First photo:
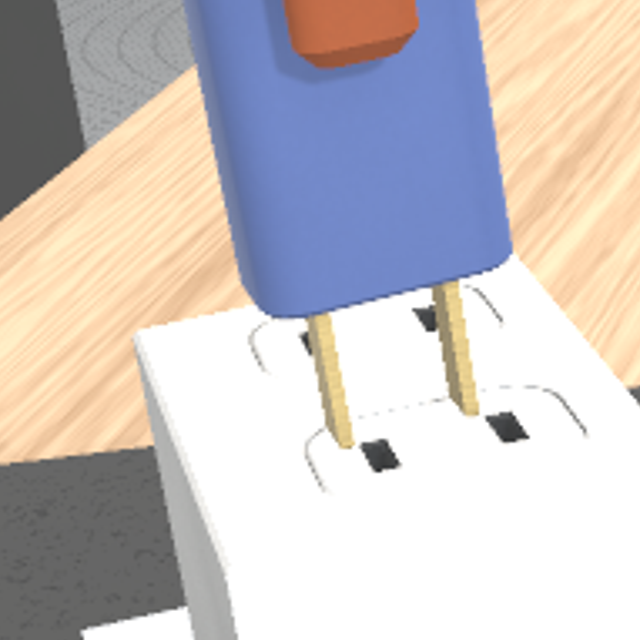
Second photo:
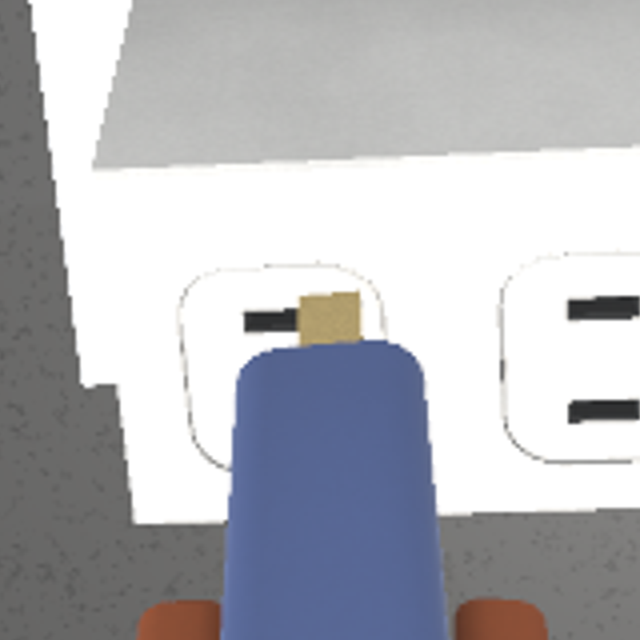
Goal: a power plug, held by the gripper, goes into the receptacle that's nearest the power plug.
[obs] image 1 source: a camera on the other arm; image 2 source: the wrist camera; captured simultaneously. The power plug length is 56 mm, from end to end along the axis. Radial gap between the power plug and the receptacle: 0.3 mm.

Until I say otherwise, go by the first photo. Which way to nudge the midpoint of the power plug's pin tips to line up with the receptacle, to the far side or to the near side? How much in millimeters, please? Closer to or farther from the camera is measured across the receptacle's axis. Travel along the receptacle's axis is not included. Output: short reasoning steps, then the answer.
The first photo: tip at (403, 423), receptacle at (443, 441)
The second photo: tip at (335, 350), receptacle at (285, 372)
Let g be the gap along the axis, d the offset away from the first photo's camera, and s the offset to the right in the first photo
s ≈ -3.6 mm
In the first photo it looks 2.2 mm out along the axis: 0.92 g + 0.39 d = 2.2
In the second photo it looks 5.0 mm across the axis (right is positive): 1.0 d - 0.04 s = 5.0
Solving: g = 0.3 mm, d = 4.9 mm
Answer: 4.9 mm to the near side
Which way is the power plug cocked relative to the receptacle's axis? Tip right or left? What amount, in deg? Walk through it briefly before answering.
Tip at (403, 423)
30 mm back along its center line: (349, 122)
If it were straight, that would be at (358, 123)
The difference has a component of 9.0 px left
At about 10.85 px/mm, that's 9.0 / 10.85 = 0.8 mm
Its tail end leans asin(0.8 / 30) = 2° that way, so its tip points right
Answer: 2° right
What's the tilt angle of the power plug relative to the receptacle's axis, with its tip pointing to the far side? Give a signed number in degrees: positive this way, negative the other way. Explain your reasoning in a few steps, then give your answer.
Tip at (403, 423)
30 mm back along its center line: (349, 122)
If it were straight, that would be at (358, 123)
The difference has a component of 2.3 px to the far side
At about 3.19 px/mm, that's 2.3 / 3.19 = 0.7 mm
Its tail end leans asin(0.7 / 30) = 1° that way, so its tip points to the near side
Answer: -1
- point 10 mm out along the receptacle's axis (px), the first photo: (429, 344)
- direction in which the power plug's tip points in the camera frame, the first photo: [0.17, 0.85, 0.51]
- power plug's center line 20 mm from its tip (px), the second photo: (338, 480)
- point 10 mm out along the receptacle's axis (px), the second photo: (281, 436)
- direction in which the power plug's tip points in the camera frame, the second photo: [0.01, -0.36, 0.93]
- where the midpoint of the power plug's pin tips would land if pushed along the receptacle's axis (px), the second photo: (335, 347)
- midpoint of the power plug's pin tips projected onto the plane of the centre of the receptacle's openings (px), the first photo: (403, 427)
